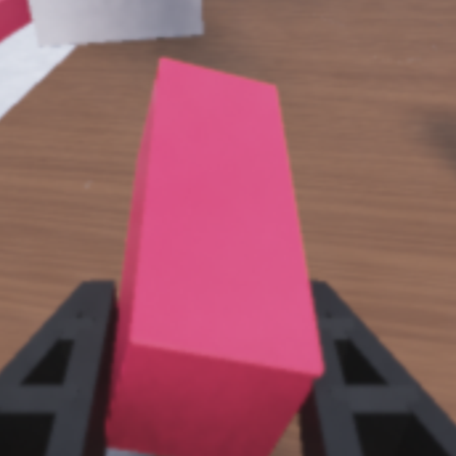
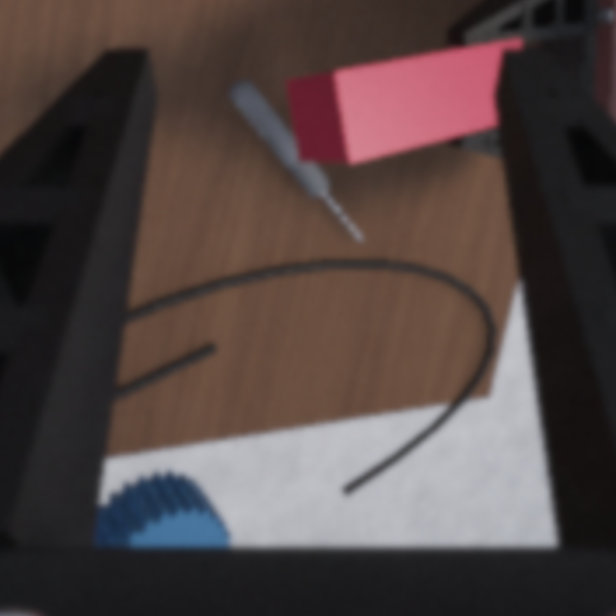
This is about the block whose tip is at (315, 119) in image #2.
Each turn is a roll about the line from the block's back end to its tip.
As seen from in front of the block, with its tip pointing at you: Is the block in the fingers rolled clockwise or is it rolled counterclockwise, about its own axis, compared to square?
Counterclockwise

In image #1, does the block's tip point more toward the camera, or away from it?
Away

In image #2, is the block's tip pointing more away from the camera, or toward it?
Toward
